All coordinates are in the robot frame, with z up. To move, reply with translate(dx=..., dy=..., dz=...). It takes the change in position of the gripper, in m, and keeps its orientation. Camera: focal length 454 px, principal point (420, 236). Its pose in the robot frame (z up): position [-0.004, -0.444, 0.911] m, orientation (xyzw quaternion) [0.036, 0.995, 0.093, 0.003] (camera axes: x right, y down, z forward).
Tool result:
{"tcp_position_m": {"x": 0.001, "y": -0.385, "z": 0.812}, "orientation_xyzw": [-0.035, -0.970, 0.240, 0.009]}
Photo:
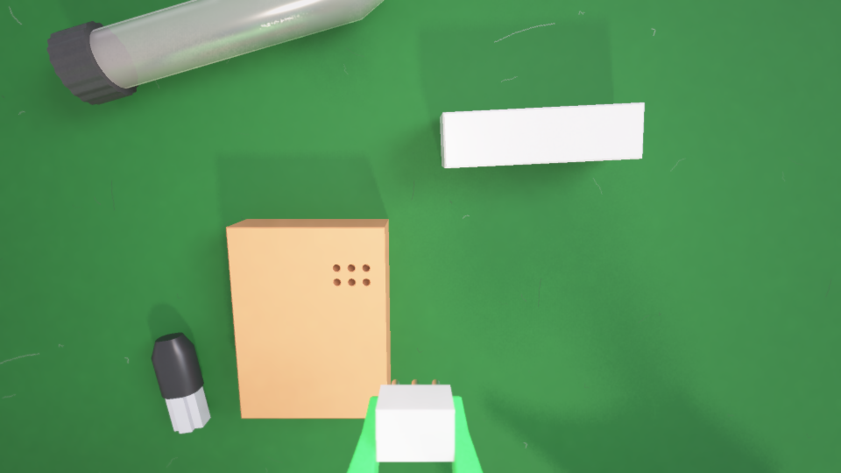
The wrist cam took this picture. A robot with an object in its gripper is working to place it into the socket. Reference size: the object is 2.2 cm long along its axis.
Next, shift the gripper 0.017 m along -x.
translate(dx=-0.017, dy=0.000, dz=0.000)
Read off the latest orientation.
[-0.035, -0.970, 0.240, 0.009]
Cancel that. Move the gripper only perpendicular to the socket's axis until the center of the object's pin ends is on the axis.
translate(dx=0.021, dy=-0.020, dz=0.000)
